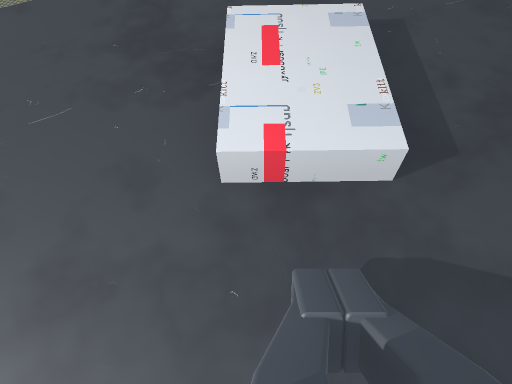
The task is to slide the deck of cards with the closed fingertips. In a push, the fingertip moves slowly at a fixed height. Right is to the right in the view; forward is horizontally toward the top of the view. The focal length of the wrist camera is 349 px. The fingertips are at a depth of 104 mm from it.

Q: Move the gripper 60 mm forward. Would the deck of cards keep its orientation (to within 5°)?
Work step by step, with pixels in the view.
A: The push goes from [325, 293] to [307, 141].
In the view, it goes mostly up.
The center of mass is at [299, 82]. Projected to the push's height, it's at [300, 75].
The push's line passes through the center of mass.
Pushing up, through the center of mass, slides it with almost no turn.
Answer: Yes

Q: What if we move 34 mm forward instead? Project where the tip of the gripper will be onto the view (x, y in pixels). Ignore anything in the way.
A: [314, 195]
